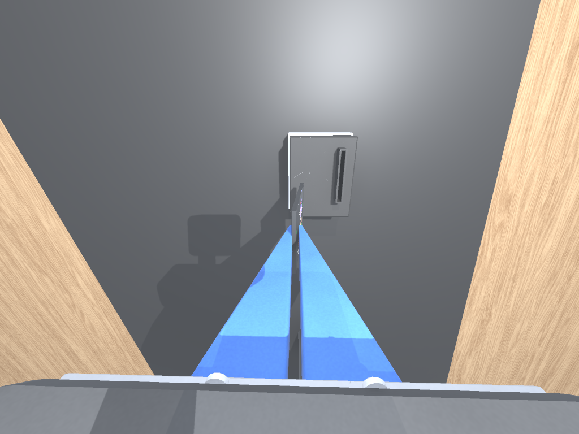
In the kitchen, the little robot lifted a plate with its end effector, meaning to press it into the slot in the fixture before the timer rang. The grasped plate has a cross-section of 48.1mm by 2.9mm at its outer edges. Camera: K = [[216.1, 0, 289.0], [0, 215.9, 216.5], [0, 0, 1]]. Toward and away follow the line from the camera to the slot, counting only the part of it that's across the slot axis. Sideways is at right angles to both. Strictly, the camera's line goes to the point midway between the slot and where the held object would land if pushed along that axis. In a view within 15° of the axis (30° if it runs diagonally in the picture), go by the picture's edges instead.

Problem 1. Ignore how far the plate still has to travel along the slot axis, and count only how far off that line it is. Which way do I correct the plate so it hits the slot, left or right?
right
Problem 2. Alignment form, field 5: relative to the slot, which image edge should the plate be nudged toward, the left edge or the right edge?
Right edge
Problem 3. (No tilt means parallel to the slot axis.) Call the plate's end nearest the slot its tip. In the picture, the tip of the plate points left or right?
right
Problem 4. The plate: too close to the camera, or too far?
Too far
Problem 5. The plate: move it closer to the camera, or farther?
Closer
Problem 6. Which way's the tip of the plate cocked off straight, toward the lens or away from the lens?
Away
